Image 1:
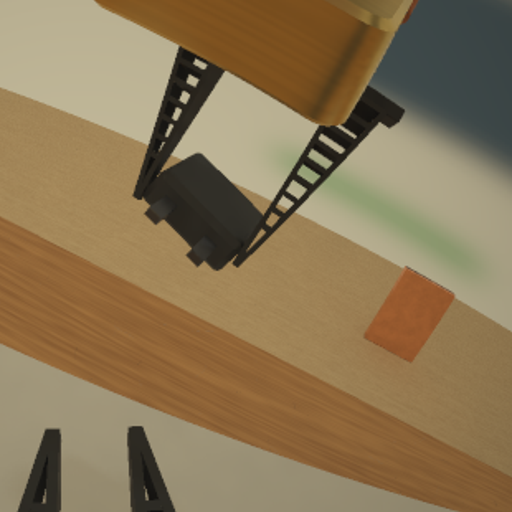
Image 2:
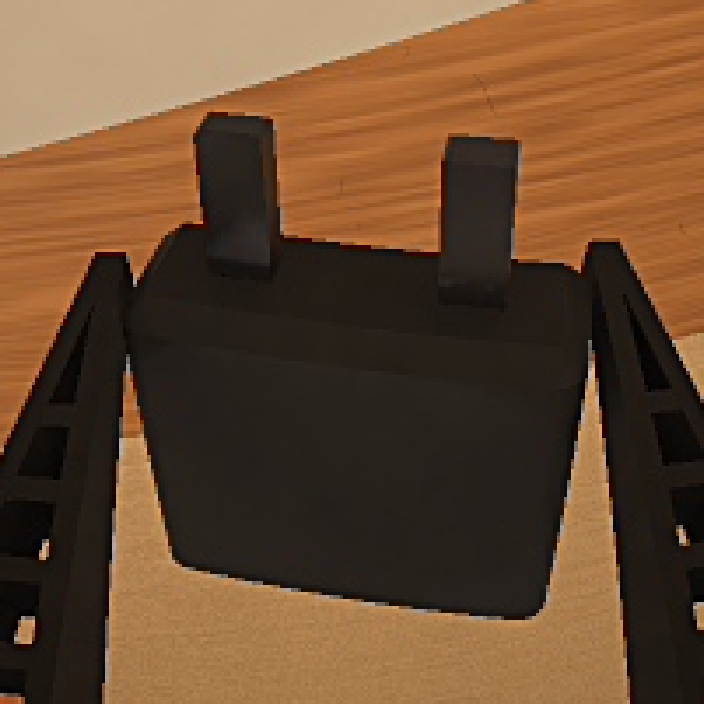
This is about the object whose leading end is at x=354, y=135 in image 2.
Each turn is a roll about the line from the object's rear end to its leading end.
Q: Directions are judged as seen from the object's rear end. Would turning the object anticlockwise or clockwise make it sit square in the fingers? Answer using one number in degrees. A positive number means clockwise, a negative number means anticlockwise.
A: 13
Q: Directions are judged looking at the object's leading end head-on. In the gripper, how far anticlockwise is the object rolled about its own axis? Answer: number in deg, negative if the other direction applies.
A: -13
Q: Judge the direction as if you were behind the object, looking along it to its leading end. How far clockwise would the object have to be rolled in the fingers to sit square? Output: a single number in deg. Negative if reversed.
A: 13
